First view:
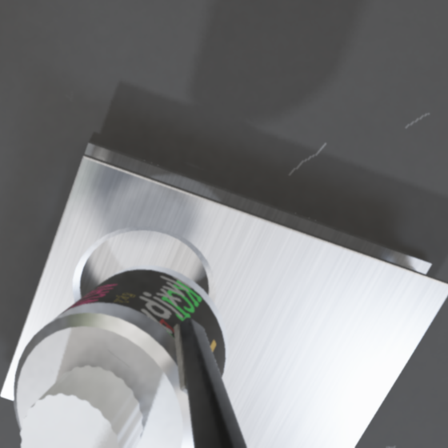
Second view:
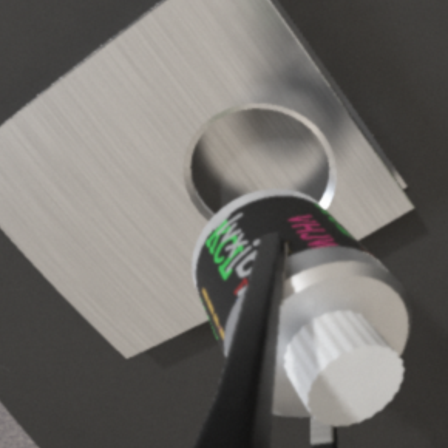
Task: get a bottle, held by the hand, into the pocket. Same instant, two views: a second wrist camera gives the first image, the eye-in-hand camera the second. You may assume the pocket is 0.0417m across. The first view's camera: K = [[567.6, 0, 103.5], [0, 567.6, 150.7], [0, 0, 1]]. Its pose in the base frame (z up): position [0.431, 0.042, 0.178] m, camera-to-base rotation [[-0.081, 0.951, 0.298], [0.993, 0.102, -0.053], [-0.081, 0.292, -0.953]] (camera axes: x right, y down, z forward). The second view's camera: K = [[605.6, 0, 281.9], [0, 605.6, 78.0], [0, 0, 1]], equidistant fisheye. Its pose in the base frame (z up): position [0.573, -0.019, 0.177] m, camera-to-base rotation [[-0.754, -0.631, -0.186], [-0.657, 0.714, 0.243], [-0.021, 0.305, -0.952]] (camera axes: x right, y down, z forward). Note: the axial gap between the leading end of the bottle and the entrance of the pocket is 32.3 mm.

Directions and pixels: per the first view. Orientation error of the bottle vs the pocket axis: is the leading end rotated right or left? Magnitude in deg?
16 degrees right
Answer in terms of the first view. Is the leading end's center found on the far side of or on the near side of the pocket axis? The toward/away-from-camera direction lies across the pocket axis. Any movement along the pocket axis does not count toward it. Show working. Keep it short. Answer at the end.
The first view: leading end at (155, 335), pocket at (143, 291)
The second view: leading end at (265, 256), pocket at (259, 175)
Let g be the gap along the axis, d the offset away from the first view's camera, and s the offset to the right in the first view
s ≈ 3.5 mm
In the first view it looks 11.1 mm out along the axis: 0.51 g + 0.86 d - 0.02 s = 11.1
In the second view it looks 20.2 mm out along the axis: 0.46 g - 0.42 d + 0.78 s = 20.2
Solving: g = 32.3 mm, d = -6.2 mm
Answer: Near side
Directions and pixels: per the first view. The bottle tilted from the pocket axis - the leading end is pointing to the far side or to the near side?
Far side
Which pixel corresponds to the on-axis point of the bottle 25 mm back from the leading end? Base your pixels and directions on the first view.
(124, 376)
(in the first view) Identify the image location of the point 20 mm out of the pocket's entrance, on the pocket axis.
(142, 328)
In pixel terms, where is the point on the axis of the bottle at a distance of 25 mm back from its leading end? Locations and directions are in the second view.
(299, 306)
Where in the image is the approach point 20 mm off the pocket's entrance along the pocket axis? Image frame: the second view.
(255, 209)
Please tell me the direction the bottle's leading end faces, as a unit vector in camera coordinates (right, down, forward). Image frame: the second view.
[-0.33, -0.19, 0.93]
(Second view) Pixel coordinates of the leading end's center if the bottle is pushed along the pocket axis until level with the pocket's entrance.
(270, 195)
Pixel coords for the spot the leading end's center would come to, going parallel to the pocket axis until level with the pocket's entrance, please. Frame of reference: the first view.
(154, 274)
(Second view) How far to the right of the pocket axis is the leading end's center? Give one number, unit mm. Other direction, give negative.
3.8
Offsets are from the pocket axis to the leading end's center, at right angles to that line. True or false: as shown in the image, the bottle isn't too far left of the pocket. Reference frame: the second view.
True
